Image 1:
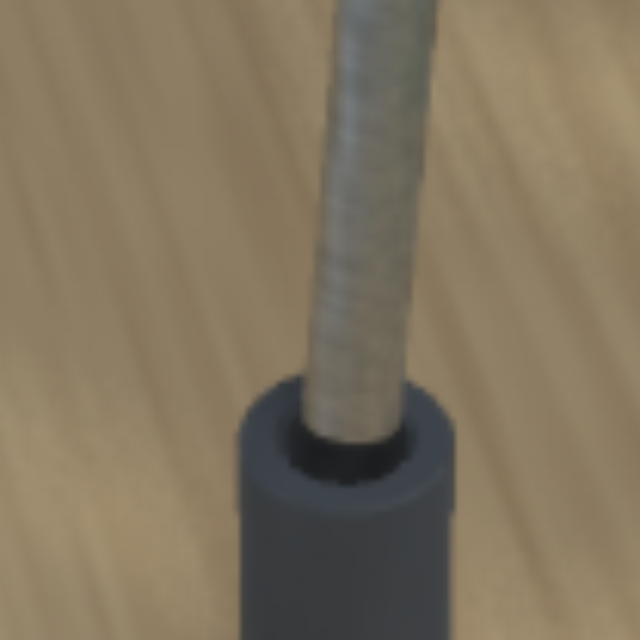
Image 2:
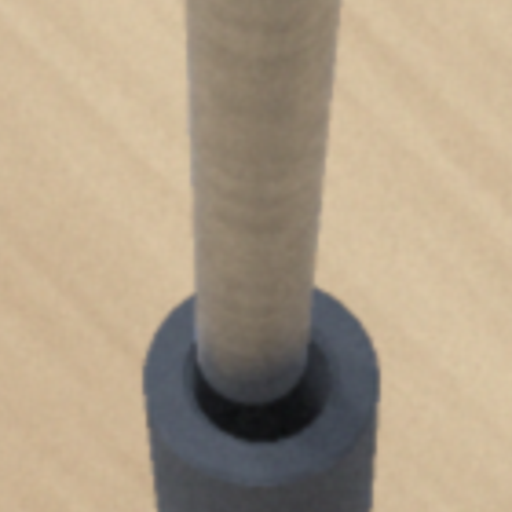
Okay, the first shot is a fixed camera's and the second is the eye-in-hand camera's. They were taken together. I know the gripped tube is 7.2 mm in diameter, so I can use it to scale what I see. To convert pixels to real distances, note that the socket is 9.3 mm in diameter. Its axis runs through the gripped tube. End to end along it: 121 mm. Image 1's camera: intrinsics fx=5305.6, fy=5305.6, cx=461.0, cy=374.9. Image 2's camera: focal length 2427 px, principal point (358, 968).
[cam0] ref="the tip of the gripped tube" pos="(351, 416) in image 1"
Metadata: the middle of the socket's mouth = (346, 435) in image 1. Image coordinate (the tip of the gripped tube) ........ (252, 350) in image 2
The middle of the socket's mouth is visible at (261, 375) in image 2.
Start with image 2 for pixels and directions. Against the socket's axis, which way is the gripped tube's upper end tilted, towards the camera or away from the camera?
towards
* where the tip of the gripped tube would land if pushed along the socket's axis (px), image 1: (350, 441)
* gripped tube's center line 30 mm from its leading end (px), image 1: (382, 49)
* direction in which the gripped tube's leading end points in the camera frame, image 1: [-0.08, 0.85, 0.51]

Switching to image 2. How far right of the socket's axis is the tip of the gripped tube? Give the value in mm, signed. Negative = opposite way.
-1
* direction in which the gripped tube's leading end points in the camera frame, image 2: [-0.05, 0.09, 0.99]
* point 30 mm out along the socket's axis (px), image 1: (347, 115)
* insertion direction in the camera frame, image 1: [-0.02, 0.74, 0.67]
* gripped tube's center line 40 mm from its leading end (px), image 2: (260, 73)

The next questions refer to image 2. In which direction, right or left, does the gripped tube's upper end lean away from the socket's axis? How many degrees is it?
right, 1°
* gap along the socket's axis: 3 mm
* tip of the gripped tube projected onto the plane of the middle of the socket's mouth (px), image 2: (252, 370)
